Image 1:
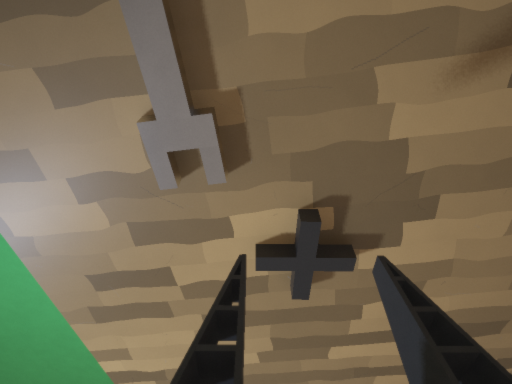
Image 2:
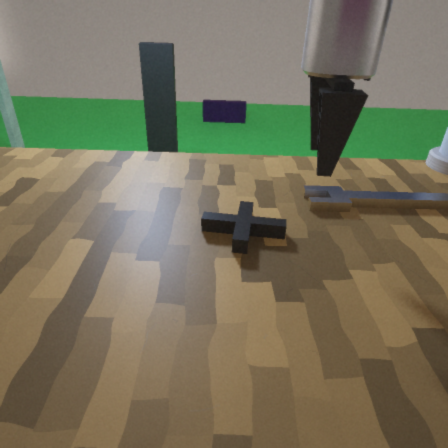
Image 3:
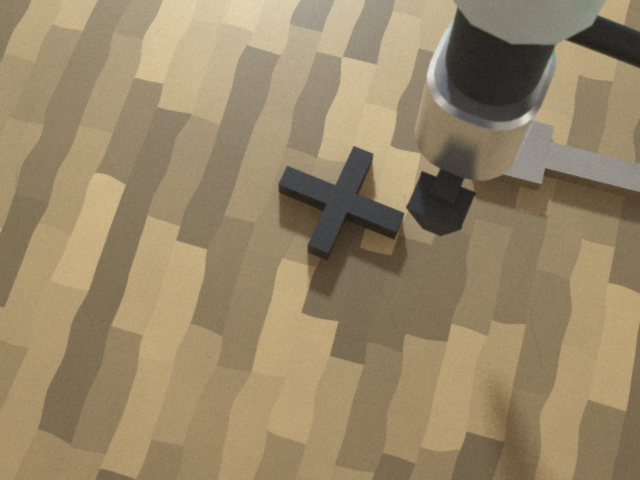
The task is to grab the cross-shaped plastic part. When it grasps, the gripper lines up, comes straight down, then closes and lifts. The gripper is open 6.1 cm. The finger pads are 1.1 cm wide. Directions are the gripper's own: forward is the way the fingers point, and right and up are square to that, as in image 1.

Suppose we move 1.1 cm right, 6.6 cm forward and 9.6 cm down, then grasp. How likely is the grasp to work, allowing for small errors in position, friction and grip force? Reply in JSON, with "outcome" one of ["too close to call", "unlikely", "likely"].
{"outcome": "likely"}

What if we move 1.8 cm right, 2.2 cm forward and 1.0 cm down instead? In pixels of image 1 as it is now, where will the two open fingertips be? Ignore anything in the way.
[280, 246] and [390, 247]
